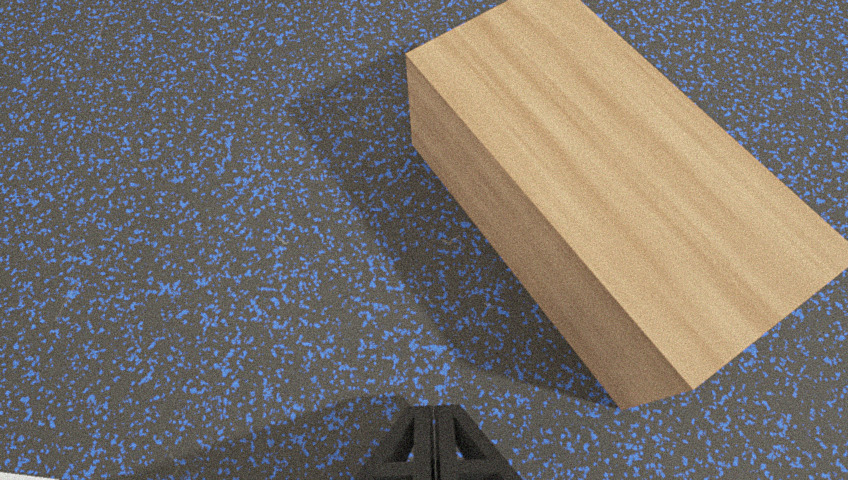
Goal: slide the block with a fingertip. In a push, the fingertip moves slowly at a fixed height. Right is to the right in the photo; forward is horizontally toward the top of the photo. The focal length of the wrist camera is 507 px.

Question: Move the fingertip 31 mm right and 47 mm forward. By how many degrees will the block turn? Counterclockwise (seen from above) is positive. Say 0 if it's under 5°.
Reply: 0
